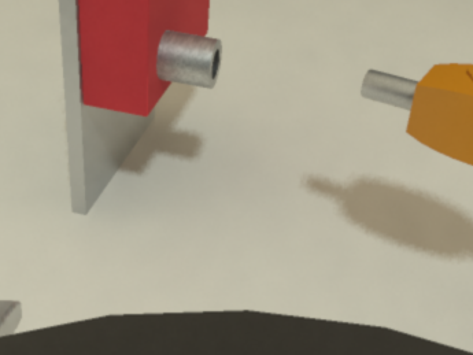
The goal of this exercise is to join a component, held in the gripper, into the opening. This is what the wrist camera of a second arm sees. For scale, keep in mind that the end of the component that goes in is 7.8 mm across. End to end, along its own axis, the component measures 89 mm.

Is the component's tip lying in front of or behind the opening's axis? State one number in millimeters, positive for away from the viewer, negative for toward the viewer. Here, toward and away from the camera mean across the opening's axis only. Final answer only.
-18
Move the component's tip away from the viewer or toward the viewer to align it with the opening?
Away
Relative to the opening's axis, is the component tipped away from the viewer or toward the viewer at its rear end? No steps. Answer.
Toward
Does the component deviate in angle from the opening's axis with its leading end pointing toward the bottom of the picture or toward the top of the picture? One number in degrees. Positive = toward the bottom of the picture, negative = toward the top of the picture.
-5
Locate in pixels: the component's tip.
[366, 83]
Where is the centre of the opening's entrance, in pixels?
[215, 64]
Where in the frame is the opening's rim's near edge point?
[212, 63]
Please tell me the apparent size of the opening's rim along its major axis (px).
30 px
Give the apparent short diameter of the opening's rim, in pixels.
6 px
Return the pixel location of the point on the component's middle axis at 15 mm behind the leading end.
[420, 97]
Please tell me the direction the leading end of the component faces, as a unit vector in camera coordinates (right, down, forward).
[-0.88, -0.32, 0.35]
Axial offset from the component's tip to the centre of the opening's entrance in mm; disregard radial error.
45 mm
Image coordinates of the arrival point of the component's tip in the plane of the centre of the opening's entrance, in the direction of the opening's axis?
[203, 54]
